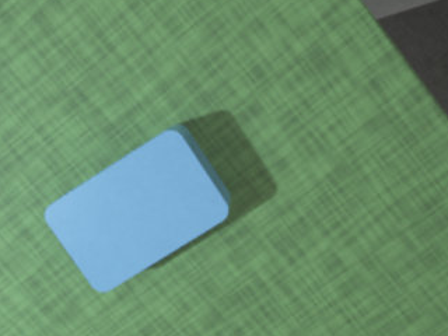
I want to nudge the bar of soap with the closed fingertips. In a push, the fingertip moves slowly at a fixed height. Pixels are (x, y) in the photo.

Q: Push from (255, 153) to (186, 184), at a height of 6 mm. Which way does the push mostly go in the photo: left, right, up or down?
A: left

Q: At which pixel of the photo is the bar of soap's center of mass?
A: (141, 206)

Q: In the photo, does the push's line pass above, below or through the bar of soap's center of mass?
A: Through it

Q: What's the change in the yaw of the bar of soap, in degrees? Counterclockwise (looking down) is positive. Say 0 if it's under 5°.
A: 0
